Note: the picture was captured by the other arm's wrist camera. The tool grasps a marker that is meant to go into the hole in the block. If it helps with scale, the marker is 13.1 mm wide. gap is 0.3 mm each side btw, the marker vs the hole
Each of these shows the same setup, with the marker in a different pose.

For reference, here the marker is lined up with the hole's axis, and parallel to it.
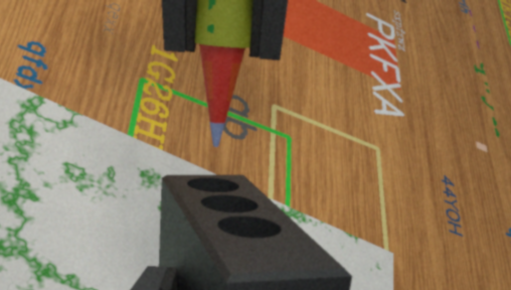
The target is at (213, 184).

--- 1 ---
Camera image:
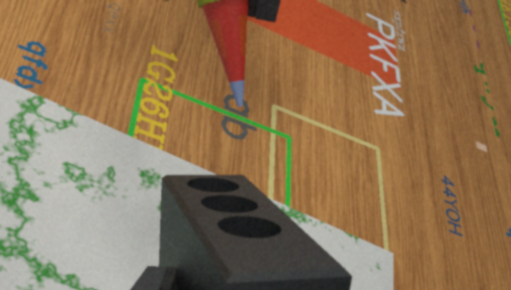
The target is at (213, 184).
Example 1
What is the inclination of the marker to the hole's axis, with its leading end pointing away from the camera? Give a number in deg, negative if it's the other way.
-6
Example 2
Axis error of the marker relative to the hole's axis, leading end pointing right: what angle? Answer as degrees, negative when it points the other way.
13
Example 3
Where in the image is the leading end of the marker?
(240, 106)
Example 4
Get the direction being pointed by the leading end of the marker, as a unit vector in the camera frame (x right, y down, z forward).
[0.15, 0.95, 0.27]
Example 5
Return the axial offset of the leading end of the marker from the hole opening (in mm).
20.3 mm

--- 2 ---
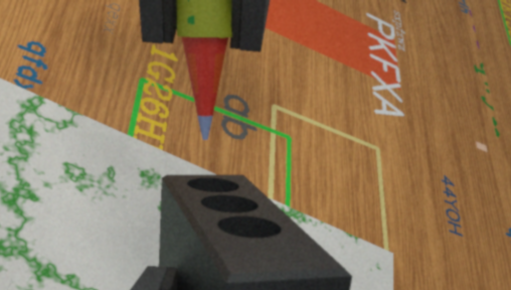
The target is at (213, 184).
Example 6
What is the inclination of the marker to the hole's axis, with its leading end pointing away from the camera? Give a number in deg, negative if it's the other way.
-1
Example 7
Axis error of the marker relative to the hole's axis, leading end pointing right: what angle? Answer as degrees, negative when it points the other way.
4
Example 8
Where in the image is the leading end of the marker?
(205, 139)
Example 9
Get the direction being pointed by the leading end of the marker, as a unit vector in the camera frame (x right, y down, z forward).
[-0.02, 0.94, 0.35]
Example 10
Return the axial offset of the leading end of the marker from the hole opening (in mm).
11.7 mm

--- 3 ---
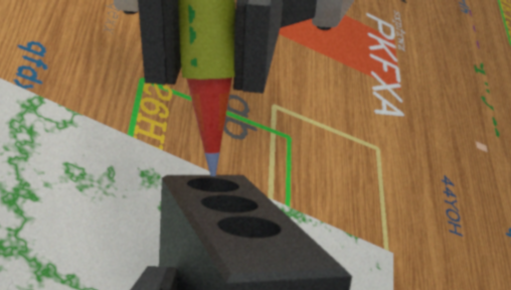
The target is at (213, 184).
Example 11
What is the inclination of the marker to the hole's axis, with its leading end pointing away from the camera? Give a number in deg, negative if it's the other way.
-1
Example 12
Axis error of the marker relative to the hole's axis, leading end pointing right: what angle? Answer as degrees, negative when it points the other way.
6
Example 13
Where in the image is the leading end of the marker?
(213, 175)
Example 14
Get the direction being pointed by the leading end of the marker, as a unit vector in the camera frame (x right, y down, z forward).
[0.02, 0.94, 0.35]
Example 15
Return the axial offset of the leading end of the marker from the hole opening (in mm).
3.0 mm

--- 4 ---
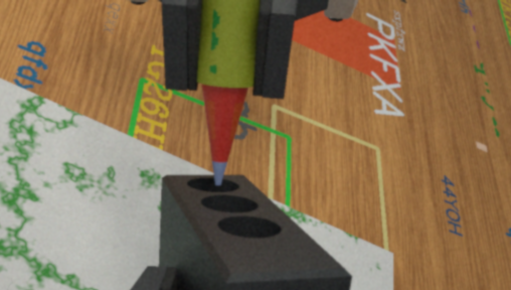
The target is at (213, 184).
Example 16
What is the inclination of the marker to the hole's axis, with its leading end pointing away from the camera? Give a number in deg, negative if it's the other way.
0
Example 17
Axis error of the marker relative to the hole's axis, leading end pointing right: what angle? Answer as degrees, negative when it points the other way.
0
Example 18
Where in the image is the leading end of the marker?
(218, 184)
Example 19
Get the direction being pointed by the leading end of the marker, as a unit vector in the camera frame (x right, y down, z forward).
[-0.08, 0.93, 0.36]
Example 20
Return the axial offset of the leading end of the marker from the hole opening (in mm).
1.9 mm

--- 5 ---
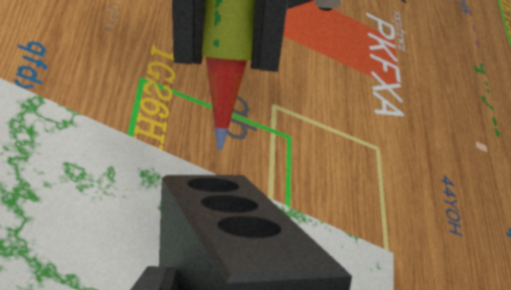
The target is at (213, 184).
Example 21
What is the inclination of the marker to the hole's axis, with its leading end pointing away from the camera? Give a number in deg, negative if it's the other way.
-2
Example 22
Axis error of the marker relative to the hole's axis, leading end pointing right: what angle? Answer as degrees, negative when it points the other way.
0
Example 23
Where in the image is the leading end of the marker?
(219, 149)
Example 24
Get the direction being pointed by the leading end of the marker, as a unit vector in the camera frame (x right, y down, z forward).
[-0.08, 0.94, 0.33]
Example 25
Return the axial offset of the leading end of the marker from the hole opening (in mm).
6.3 mm

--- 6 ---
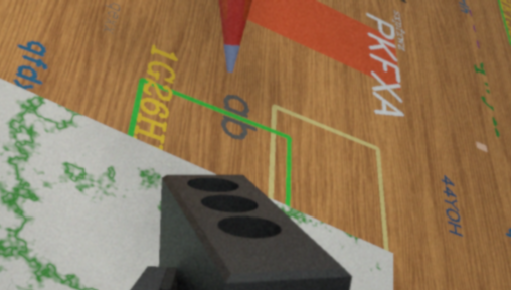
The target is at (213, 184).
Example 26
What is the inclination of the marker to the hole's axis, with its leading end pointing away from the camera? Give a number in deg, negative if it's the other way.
0
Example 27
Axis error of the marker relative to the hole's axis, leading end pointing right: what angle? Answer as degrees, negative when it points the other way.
0
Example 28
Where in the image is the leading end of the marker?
(230, 71)
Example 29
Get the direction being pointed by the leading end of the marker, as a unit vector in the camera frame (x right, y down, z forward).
[-0.08, 0.93, 0.36]
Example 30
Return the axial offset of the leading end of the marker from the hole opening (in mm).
28.7 mm
